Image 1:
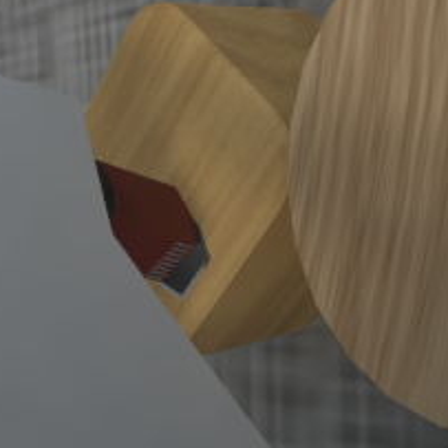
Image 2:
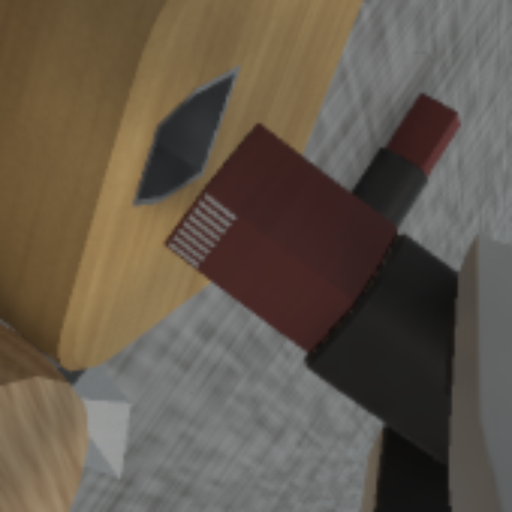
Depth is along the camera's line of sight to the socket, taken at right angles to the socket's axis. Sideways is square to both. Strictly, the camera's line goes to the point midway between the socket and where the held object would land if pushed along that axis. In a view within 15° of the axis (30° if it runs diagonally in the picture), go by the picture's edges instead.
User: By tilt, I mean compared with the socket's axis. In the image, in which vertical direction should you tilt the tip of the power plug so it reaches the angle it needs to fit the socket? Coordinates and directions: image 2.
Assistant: Down
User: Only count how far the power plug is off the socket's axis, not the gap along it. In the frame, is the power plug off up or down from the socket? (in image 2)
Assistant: down
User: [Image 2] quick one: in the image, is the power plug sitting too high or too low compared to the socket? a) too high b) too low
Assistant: b
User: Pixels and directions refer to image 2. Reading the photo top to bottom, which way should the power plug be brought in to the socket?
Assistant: Toward the top
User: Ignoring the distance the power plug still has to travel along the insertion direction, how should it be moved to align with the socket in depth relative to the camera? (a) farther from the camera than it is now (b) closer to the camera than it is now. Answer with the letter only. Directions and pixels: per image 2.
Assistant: b
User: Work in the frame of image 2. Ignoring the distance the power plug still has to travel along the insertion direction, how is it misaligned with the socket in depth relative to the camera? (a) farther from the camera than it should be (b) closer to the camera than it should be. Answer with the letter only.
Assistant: a
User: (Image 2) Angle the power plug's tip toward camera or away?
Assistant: away
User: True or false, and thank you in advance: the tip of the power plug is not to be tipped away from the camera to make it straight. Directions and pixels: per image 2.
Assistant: False
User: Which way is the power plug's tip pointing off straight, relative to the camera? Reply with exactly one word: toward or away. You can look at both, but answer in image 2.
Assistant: toward
